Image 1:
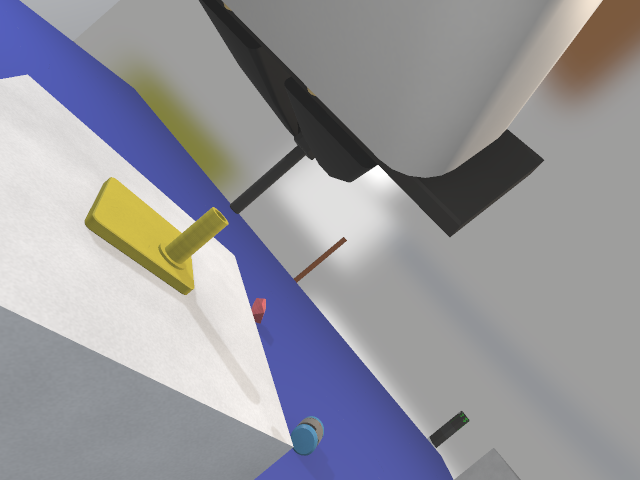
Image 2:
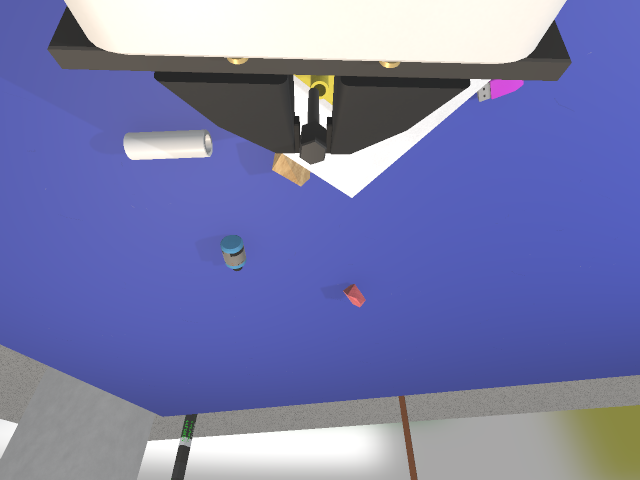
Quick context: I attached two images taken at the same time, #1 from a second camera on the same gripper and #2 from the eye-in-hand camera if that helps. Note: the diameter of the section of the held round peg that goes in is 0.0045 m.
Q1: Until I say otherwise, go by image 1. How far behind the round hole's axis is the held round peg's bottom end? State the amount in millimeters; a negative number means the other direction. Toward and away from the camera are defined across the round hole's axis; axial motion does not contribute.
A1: -2.6
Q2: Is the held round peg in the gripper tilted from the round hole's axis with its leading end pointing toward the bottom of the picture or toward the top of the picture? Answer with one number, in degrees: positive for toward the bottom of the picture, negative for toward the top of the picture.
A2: +1
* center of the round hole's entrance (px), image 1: (220, 215)
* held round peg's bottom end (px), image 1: (233, 210)
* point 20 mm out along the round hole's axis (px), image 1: (262, 179)
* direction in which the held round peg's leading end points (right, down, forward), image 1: [-0.76, 0.65, 0.05]
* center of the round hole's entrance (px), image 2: (319, 90)
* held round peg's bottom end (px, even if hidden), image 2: (313, 92)
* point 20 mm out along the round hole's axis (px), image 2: (319, 114)
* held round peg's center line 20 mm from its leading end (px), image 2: (313, 115)
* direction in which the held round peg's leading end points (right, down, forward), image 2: [-0.01, -0.74, 0.68]
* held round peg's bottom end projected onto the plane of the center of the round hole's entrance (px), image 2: (313, 86)
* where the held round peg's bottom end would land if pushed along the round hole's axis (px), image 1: (222, 219)
